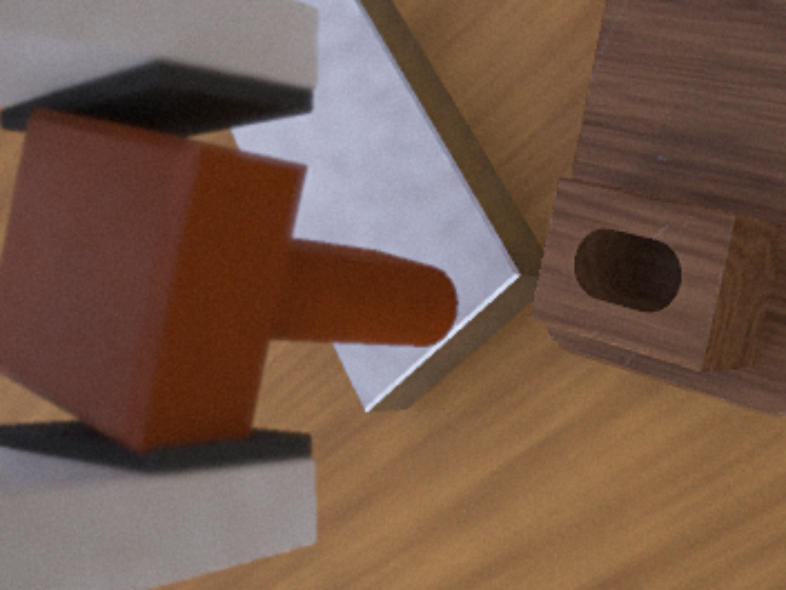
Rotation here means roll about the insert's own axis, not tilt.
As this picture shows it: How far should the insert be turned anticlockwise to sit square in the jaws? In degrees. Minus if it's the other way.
+15
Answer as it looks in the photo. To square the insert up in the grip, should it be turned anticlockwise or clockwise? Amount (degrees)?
15° anticlockwise
